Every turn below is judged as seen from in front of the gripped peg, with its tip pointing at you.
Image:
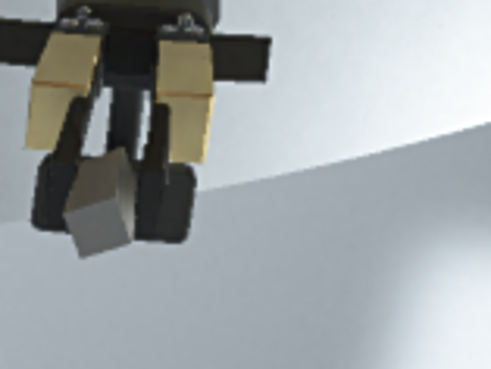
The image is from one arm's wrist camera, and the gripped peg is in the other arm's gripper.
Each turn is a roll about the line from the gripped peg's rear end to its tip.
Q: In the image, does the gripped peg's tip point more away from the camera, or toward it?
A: Toward
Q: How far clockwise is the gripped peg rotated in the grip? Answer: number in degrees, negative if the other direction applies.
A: -26
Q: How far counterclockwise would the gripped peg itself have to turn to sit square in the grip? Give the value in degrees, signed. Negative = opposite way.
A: -26
